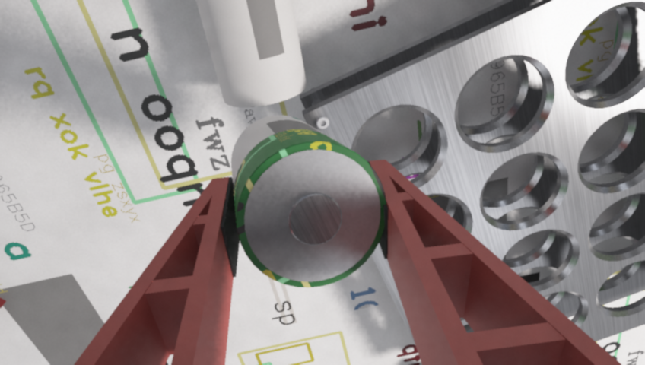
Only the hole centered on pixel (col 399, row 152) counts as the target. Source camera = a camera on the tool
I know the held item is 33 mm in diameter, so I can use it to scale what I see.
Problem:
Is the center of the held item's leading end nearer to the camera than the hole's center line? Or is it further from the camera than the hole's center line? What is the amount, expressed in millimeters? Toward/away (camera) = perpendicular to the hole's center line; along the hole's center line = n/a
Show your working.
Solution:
Tip at (279, 162), hole at (399, 152)
Gap along the axis ≈ 14.0 mm
Pushed straight in, it lands at (279, 146)
Its miss has a component of 42.8 px nearer to the camera
Scale that way ≈ 2.37 px/mm
Offset = 42.8 / 2.37 = 18.1 mm
Final answer: Nearer, 18.1 mm

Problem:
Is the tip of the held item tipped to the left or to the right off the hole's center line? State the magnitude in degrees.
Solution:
Left, 11 deg

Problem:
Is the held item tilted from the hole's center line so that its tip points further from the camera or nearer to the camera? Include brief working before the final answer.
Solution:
Tip at (279, 162)
50 mm back along its center line: (305, 203)
If it were straight, that would be at (281, 252)
The difference has a component of 34.5 px nearer to the camera
At about 3.45 px/mm, that's 34.5 / 3.45 = 10.0 mm
Its back end leans asin(10.0 / 50) = 12° that way, so its tip points further from the camera
Final answer: Further
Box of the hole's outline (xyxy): [355, 109, 442, 190]
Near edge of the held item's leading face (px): (260, 118)
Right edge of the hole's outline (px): (442, 138)
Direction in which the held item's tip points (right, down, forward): [-0.21, -0.25, 0.94]
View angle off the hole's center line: 29 deg
